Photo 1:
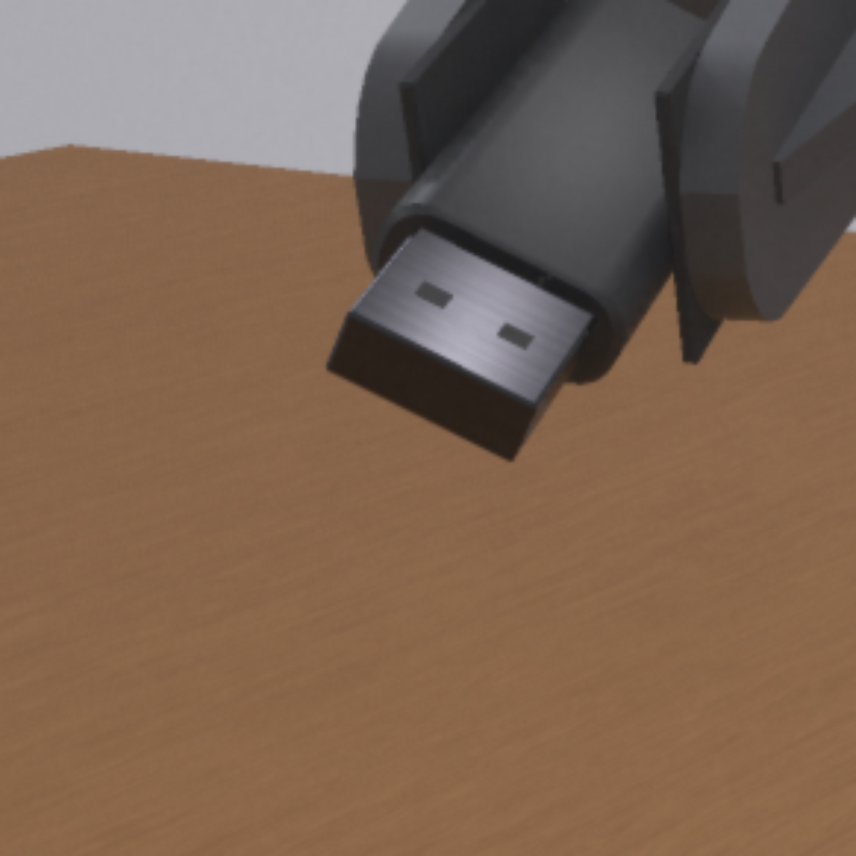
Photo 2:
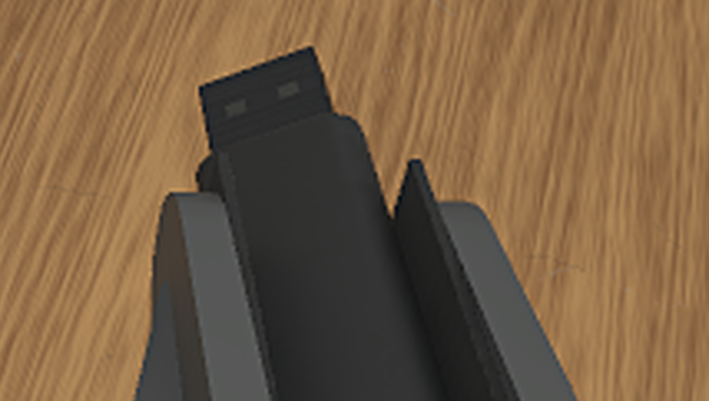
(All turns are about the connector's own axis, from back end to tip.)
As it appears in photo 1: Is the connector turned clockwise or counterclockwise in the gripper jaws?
Clockwise
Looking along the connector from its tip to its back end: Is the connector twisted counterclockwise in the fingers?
No
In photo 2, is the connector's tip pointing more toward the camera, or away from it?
Away
